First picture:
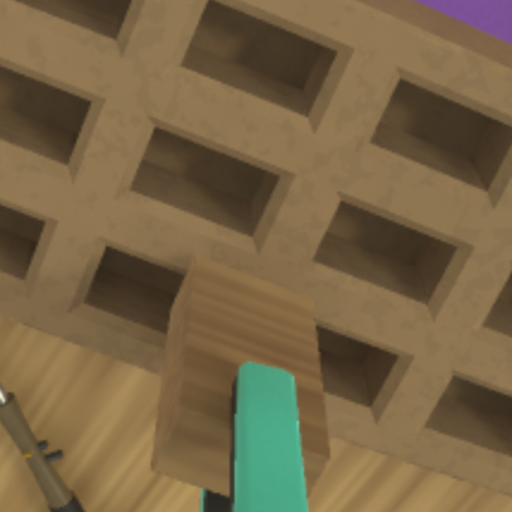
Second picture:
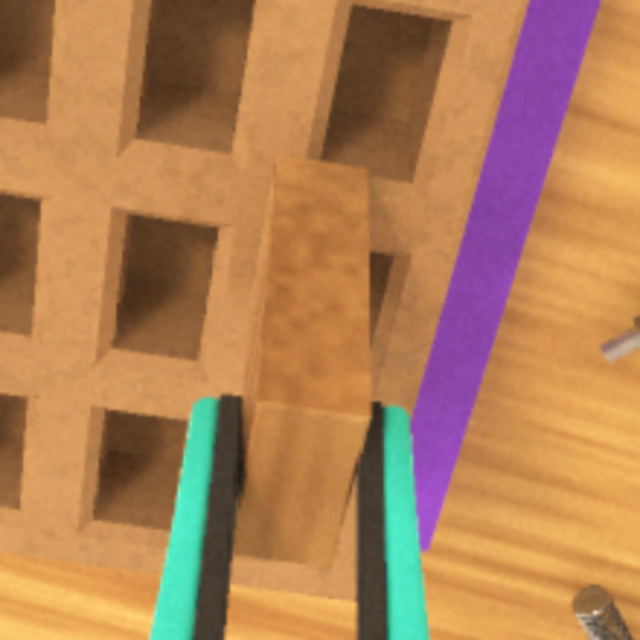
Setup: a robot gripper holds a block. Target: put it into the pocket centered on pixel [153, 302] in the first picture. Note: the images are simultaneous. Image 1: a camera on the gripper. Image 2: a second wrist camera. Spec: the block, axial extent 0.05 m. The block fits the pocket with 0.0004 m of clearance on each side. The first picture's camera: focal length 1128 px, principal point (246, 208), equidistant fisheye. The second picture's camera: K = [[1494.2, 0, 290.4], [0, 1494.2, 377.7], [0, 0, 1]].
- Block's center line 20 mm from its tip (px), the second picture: (303, 322)
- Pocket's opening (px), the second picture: (333, 324)
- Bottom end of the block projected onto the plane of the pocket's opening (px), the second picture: (307, 231)
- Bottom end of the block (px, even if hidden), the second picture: (307, 232)
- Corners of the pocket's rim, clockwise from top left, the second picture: (303, 249), (394, 263), (361, 394), (276, 382)
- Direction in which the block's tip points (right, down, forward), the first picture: [0.00, -0.38, 0.93]
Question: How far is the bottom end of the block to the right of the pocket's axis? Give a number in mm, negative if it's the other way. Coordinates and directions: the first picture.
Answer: 15.5
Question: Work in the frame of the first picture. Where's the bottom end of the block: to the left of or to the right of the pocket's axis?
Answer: Right
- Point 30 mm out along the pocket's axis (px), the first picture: (139, 390)
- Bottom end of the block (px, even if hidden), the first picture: (241, 303)
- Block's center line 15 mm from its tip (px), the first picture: (241, 344)
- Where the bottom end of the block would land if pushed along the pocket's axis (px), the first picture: (241, 302)
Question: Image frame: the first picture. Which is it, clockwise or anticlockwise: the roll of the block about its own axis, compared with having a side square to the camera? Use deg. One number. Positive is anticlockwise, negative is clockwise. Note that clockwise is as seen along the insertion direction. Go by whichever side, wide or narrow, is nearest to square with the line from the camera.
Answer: -22.3
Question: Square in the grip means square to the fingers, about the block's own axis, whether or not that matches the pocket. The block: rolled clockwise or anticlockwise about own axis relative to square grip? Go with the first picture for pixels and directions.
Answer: Clockwise
